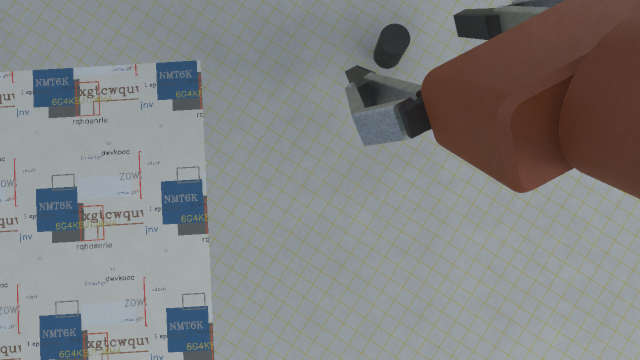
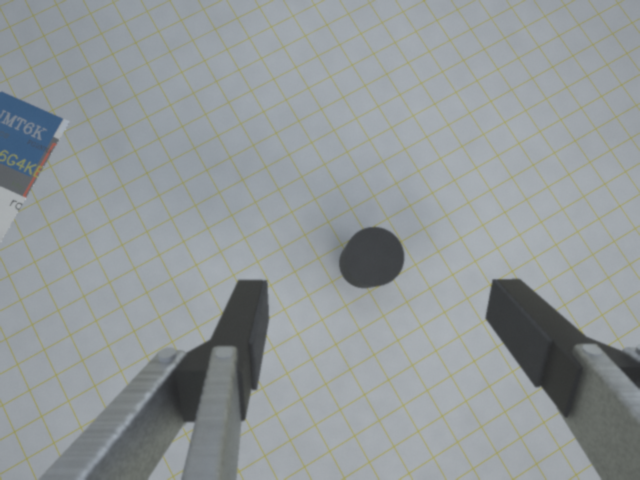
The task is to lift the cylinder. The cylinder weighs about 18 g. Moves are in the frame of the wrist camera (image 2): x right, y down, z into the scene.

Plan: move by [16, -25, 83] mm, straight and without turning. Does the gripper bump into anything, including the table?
Yes

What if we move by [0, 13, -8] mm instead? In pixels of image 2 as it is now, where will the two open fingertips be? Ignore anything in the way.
[265, 338] and [497, 337]

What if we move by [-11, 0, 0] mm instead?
[241, 299] and [460, 298]

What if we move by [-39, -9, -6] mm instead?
[160, 278] and [390, 277]

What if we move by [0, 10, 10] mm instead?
[271, 321] and [477, 320]

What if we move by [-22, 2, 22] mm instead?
[225, 298] and [418, 297]

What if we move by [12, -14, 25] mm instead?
[301, 261] and [491, 261]

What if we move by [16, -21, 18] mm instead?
[311, 244] and [508, 244]

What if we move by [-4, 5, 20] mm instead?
[265, 305] and [461, 304]
